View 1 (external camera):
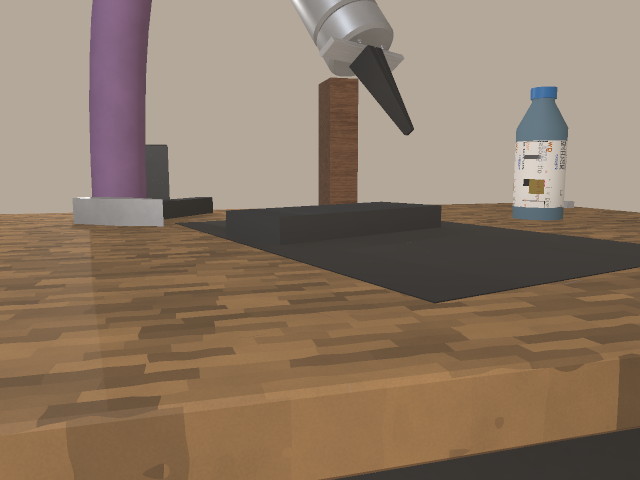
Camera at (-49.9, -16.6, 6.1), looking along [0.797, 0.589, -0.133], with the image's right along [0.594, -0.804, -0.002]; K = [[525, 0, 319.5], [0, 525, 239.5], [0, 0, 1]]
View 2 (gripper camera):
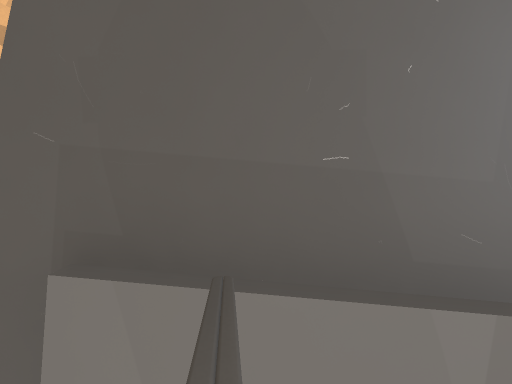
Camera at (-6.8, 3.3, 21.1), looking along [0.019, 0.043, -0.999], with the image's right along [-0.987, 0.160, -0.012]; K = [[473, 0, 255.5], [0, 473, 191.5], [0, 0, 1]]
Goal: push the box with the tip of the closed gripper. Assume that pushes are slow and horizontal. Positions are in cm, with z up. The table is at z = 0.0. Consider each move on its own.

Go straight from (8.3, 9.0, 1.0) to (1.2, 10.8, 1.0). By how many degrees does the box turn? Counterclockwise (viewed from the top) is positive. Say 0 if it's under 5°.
0

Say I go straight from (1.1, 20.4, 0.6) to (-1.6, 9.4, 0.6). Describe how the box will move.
It slides, and turns clockwise by about 30° (seen from above).

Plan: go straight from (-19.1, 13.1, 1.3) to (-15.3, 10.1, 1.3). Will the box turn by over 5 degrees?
Yes.

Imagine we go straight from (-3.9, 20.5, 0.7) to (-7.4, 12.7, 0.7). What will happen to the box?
It slides, and turns counterclockwise by about 10° (seen from above).

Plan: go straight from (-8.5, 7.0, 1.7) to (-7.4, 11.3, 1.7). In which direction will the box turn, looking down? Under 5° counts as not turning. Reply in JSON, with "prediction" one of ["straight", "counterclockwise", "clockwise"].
{"prediction": "straight"}
